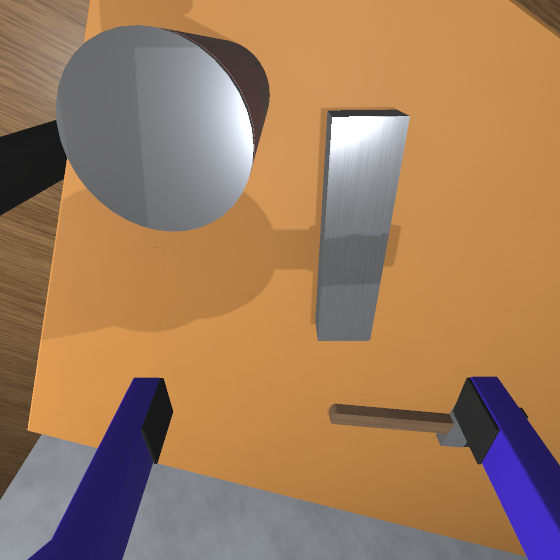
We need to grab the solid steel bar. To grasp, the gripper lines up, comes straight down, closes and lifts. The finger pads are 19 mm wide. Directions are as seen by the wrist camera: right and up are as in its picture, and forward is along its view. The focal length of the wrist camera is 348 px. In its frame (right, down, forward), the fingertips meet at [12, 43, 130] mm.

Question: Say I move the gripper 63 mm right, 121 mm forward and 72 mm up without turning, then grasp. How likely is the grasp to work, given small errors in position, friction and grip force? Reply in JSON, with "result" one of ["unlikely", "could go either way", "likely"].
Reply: {"result": "likely"}

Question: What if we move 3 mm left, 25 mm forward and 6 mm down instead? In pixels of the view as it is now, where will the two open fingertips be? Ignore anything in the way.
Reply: [180, 390] and [423, 389]

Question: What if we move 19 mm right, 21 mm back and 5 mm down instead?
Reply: [209, 433] and [556, 433]
